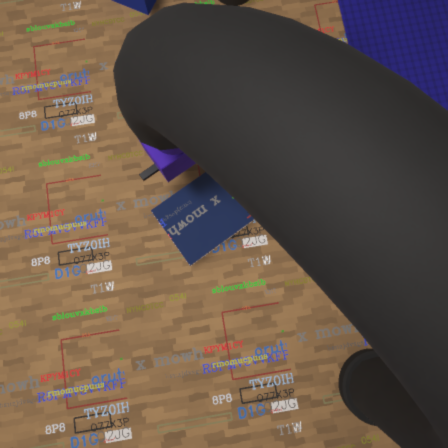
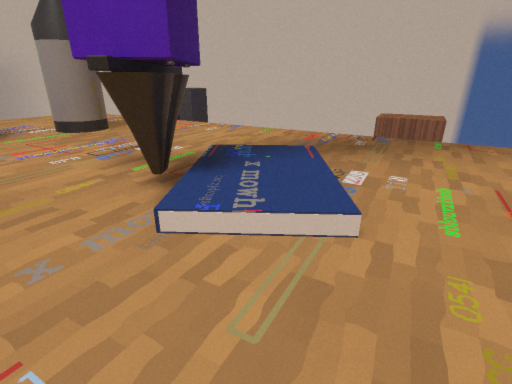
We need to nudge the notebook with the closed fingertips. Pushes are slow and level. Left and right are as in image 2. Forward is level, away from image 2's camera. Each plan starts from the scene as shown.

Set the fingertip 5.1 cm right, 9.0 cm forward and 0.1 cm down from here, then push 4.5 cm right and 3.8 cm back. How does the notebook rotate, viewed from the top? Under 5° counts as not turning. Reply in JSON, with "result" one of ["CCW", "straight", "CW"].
{"result": "CW"}

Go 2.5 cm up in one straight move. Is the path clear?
Yes.

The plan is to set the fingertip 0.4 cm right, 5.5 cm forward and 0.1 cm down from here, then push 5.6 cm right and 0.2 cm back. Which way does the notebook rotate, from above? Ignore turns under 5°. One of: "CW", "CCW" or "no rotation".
CW

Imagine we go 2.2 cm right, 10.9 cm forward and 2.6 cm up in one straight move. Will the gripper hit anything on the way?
No.

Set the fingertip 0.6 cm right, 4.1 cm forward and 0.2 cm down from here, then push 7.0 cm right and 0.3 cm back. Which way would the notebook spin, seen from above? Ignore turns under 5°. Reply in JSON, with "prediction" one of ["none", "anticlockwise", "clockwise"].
{"prediction": "clockwise"}

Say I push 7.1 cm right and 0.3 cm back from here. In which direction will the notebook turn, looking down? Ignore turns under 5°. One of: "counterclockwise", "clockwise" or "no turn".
no turn
